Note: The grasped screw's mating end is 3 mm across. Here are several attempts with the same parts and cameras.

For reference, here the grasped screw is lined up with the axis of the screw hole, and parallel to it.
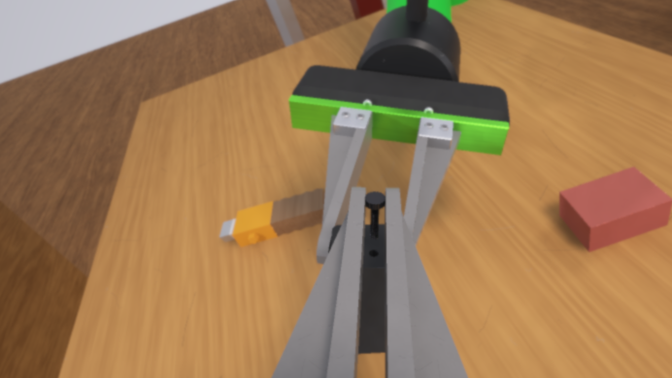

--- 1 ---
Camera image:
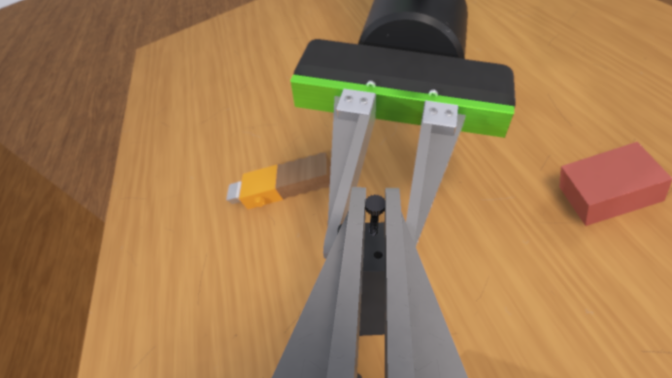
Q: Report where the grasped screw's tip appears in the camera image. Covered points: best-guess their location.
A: [373, 232]
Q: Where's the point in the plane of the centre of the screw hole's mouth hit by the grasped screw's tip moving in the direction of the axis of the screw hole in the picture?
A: [373, 252]

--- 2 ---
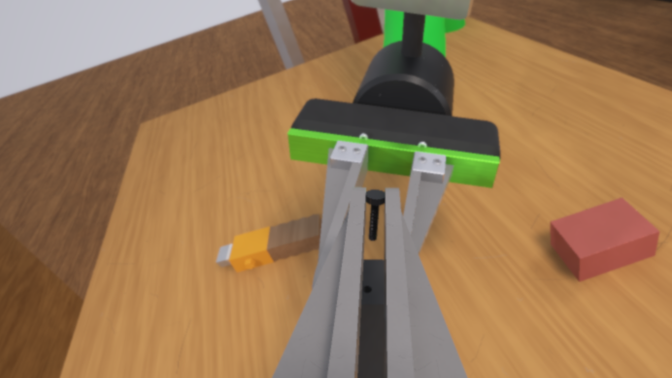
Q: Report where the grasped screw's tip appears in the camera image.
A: [372, 238]
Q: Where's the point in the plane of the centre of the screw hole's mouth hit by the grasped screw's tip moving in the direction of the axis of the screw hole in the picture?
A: [370, 289]

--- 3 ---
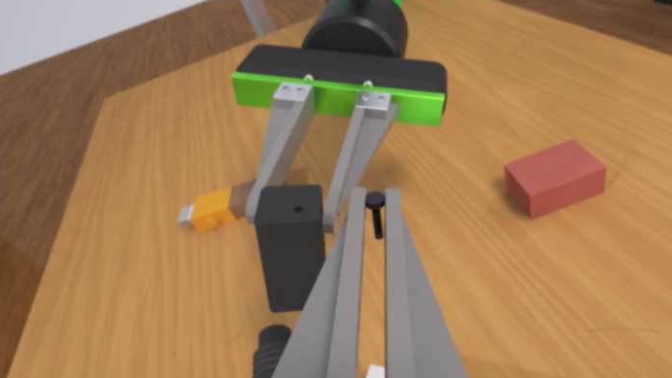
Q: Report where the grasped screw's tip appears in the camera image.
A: [379, 237]
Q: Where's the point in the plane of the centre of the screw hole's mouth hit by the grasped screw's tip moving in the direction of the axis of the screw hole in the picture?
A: [379, 237]
